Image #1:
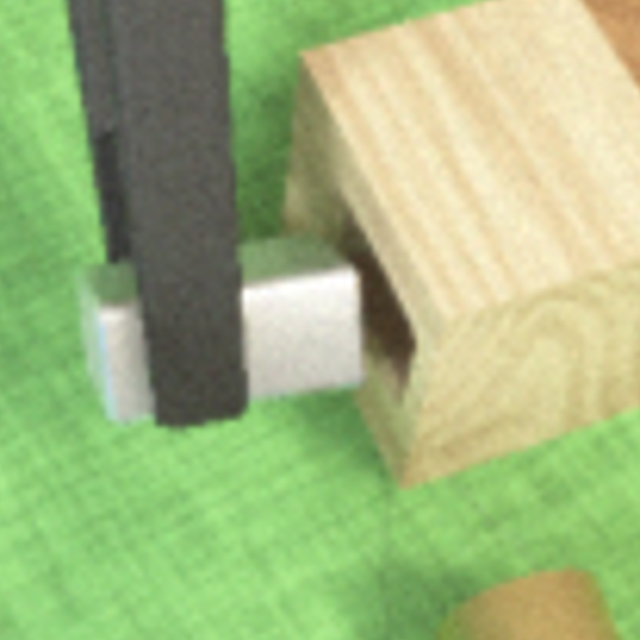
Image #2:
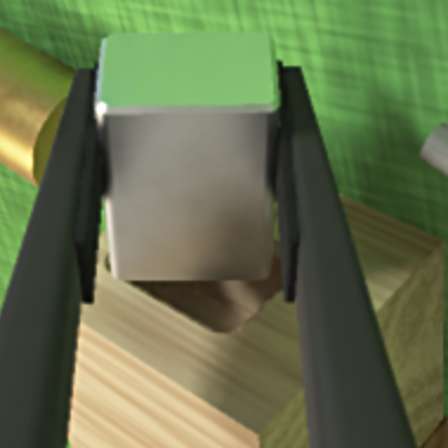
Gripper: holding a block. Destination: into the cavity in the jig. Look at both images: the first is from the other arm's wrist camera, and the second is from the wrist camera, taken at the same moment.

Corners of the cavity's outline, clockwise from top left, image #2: (108,262), (182,202), (300,261), (226,329)
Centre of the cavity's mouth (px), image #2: (202,261)
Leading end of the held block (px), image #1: (340,306)
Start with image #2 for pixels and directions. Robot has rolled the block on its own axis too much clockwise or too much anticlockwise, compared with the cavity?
anticlockwise
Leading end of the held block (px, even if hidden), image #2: (191,241)
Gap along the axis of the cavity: 5 mm
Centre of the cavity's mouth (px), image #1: (367,296)
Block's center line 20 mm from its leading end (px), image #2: (189,158)
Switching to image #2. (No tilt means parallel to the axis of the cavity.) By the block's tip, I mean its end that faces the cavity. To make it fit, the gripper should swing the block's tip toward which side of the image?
Right
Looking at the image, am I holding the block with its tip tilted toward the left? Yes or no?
Yes
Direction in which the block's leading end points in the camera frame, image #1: [0.97, -0.16, 0.19]
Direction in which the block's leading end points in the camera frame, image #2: [0.02, 0.77, 0.64]
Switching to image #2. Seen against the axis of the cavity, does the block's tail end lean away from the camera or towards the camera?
Towards
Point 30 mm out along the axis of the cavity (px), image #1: (188,353)
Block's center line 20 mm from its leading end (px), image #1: (214,326)
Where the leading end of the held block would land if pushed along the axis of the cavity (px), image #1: (370,297)
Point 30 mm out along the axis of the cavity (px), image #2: (181,123)
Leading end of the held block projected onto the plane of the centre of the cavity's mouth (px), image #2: (195,263)
